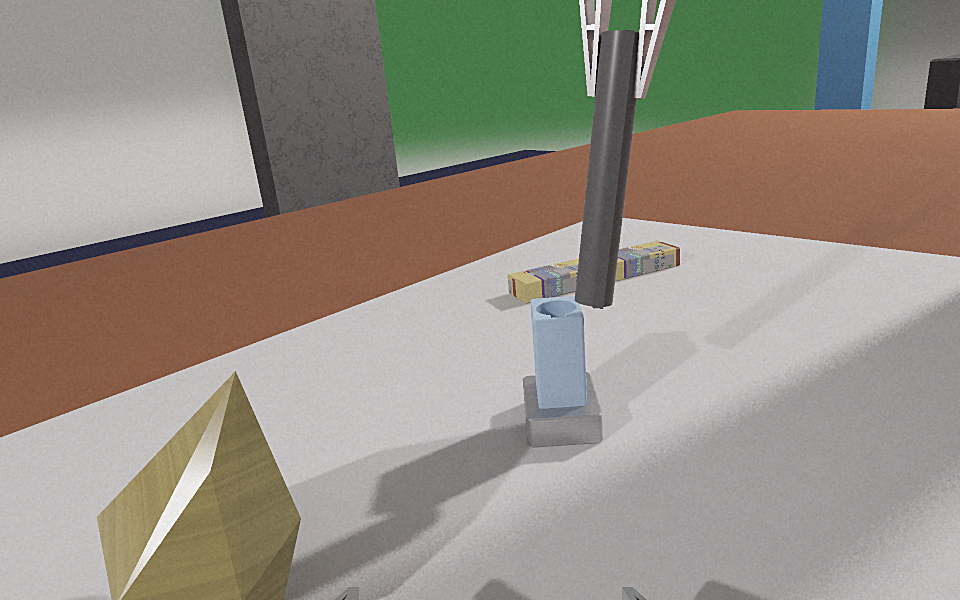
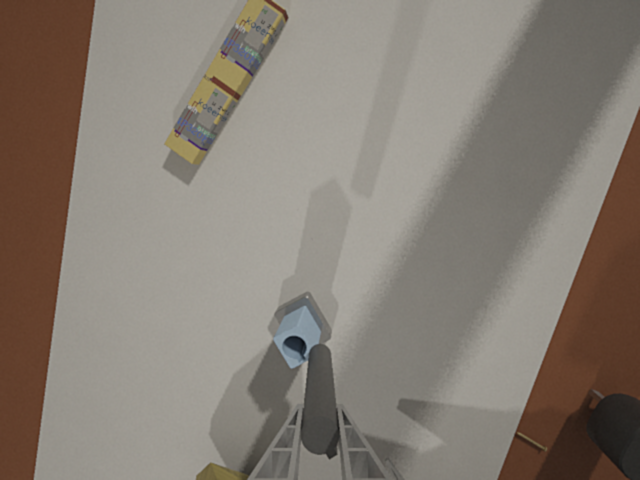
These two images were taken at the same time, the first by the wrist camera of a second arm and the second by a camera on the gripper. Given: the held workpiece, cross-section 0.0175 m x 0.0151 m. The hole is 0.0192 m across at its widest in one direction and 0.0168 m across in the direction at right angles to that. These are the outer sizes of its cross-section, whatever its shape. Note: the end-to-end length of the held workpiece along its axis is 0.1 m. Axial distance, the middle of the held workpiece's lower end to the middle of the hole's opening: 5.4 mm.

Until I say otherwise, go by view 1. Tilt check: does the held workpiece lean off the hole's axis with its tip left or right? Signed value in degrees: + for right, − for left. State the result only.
-8

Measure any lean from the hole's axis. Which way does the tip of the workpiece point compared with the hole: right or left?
Left

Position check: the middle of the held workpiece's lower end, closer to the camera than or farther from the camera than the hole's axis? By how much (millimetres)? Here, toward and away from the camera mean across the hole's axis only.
9.3 mm closer

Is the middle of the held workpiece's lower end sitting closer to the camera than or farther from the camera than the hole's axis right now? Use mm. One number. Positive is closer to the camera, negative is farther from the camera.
9.3

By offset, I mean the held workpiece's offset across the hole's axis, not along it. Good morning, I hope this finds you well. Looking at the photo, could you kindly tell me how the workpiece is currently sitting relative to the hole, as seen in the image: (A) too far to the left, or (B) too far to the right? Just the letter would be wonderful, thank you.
B

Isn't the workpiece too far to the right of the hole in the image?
Yes

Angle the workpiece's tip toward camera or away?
away

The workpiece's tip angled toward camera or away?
toward

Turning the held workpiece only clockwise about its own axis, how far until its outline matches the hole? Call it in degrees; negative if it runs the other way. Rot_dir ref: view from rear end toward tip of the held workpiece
2

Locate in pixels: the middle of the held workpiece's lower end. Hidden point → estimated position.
[593, 301]

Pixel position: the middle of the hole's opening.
[555, 307]

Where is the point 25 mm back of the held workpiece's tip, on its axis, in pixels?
[600, 239]

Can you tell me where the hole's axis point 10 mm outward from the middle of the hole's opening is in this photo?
[554, 284]

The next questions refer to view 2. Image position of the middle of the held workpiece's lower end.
[320, 355]

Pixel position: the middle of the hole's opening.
[294, 347]

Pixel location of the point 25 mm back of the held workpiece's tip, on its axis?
[320, 368]

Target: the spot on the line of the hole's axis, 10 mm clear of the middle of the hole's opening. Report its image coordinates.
[292, 354]

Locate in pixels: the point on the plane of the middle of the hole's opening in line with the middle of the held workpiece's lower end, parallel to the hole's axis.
[320, 351]

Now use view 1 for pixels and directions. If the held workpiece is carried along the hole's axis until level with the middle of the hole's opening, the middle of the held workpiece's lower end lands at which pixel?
[593, 314]

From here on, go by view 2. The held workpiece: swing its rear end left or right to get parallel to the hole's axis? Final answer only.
Left
